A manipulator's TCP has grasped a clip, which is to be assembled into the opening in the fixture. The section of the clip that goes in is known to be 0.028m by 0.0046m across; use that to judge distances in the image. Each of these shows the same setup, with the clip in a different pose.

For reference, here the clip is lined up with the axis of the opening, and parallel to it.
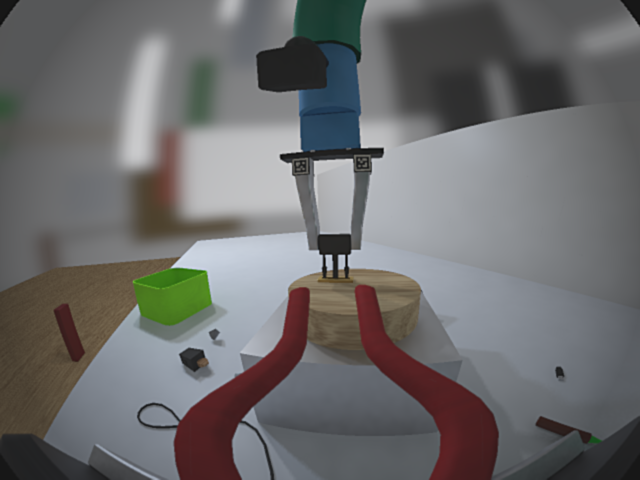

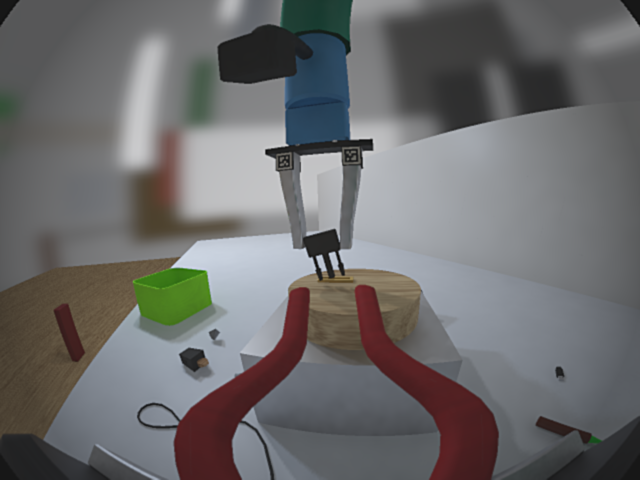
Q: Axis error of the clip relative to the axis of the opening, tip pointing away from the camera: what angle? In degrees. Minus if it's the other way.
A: 1.1

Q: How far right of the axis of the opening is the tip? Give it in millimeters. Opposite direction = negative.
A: -3.3

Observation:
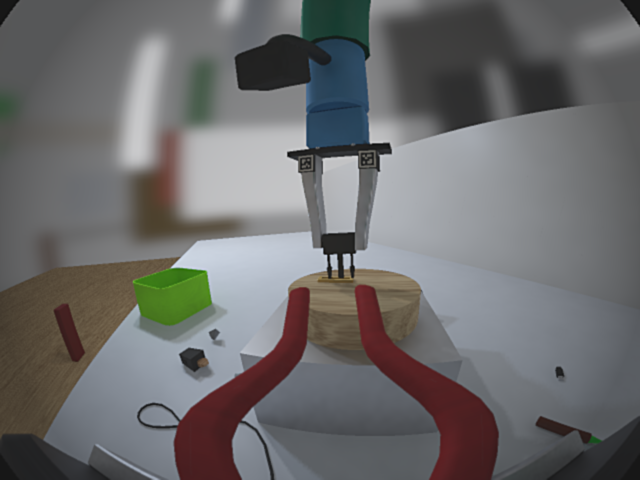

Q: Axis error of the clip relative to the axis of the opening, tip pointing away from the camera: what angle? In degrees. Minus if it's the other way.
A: 1.2

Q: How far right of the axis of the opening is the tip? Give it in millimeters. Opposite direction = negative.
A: 5.6

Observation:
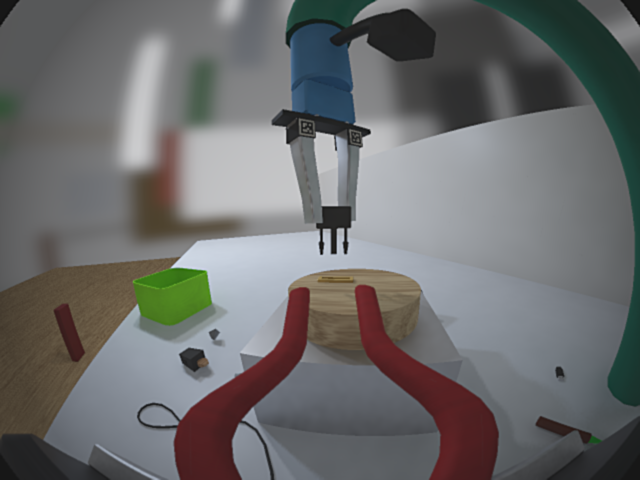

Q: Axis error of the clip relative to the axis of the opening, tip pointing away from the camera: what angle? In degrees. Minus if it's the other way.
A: 4.8

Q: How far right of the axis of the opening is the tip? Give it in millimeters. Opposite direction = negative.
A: -1.5
